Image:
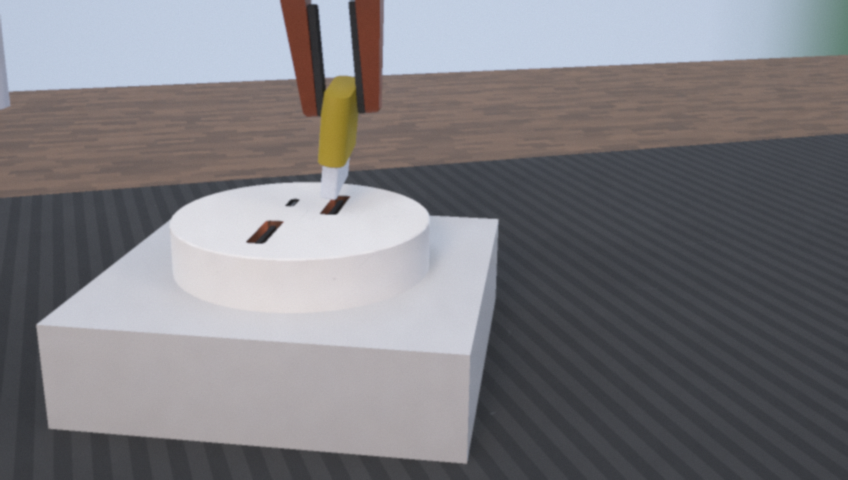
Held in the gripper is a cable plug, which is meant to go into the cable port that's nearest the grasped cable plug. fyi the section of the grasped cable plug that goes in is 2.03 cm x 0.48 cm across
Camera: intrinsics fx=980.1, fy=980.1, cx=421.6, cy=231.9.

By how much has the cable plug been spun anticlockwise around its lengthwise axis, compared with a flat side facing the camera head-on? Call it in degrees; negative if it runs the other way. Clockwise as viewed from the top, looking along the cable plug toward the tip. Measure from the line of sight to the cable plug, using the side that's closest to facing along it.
-9
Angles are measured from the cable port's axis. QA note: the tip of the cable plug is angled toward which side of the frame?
Left
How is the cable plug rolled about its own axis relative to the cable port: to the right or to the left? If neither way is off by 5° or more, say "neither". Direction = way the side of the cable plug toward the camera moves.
neither
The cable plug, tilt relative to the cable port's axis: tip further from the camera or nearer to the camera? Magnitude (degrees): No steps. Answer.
Further, 8°
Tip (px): x=334, y=185
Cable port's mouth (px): x=335, y=204
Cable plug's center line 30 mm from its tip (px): x=342, y=90
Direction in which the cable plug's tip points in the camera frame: [-0.11, 0.89, 0.44]
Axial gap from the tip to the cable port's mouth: 6 mm
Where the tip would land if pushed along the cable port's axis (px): x=334, y=205
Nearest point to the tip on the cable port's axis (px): x=335, y=184
